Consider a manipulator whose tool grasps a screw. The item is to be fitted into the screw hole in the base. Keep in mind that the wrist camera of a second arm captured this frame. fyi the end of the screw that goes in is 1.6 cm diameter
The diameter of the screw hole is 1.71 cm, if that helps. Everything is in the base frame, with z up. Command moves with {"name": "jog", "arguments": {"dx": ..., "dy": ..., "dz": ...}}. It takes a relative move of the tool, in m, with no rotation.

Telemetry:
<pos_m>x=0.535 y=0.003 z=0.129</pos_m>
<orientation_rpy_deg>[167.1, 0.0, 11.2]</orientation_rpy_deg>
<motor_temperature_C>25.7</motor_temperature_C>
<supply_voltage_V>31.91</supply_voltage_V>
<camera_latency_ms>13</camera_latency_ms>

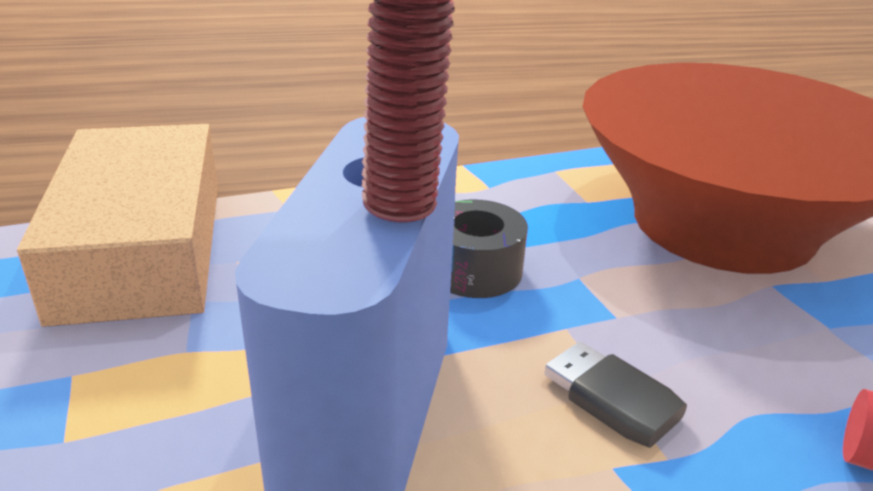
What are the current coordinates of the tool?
x=0.535 y=0.003 z=0.129

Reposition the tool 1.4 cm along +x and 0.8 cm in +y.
{"name": "jog", "arguments": {"dx": 0.014, "dy": 0.008, "dz": 0.000}}

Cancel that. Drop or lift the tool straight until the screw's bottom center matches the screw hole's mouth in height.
{"name": "jog", "arguments": {"dx": 0.000, "dy": 0.000, "dz": -0.002}}
